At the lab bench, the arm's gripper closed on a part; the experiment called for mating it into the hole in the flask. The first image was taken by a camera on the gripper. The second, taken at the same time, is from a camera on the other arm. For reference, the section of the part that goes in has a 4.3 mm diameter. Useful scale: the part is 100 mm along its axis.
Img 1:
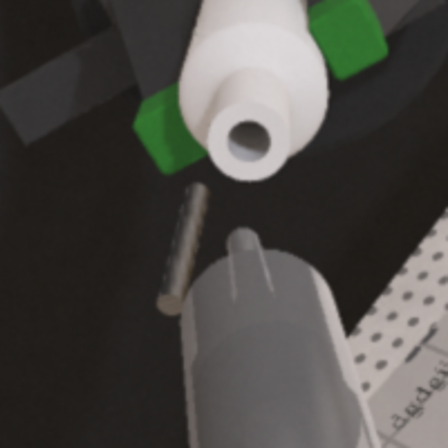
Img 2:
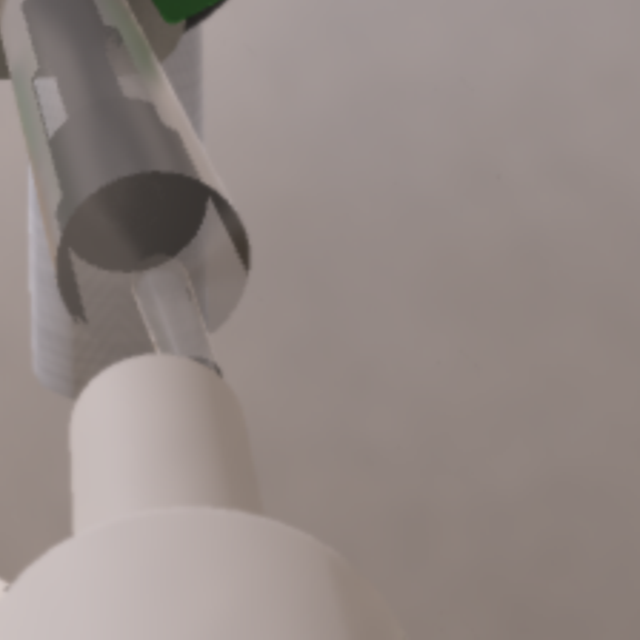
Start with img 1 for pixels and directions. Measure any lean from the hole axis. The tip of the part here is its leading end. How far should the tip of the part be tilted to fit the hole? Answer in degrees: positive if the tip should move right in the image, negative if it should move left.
+7°
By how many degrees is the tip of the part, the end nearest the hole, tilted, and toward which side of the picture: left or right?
7° to the left
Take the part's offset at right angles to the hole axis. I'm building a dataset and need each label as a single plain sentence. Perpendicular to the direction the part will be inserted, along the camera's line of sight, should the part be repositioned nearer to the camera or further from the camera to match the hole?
It should be repositioned nearer to the camera.
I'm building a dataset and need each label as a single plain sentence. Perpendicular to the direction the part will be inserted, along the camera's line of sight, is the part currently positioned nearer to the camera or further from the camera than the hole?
It is positioned further from the camera.
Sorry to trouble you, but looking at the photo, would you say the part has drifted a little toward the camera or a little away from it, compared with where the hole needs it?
away
